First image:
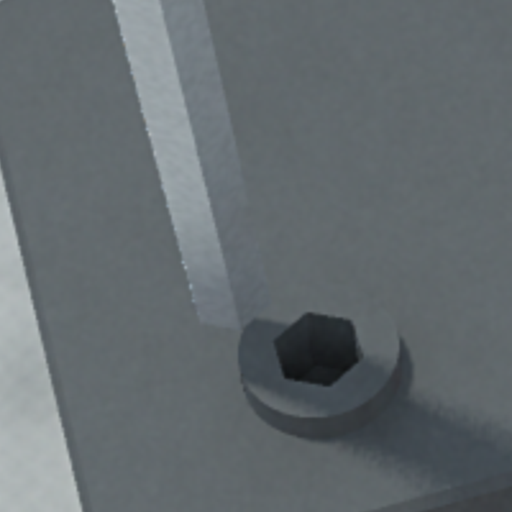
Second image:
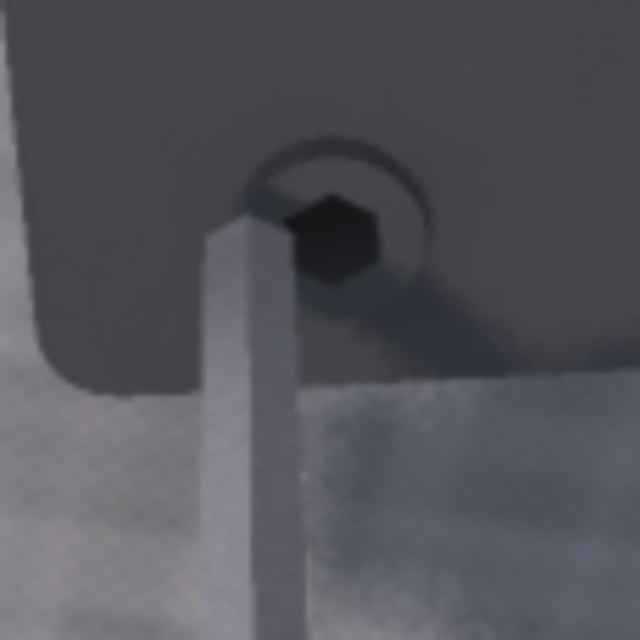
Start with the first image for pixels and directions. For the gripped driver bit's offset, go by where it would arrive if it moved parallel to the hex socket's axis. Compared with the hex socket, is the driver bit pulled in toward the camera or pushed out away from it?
Pushed out
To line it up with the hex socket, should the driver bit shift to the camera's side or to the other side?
the camera's side
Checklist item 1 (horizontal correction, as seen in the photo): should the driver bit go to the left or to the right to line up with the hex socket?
Right
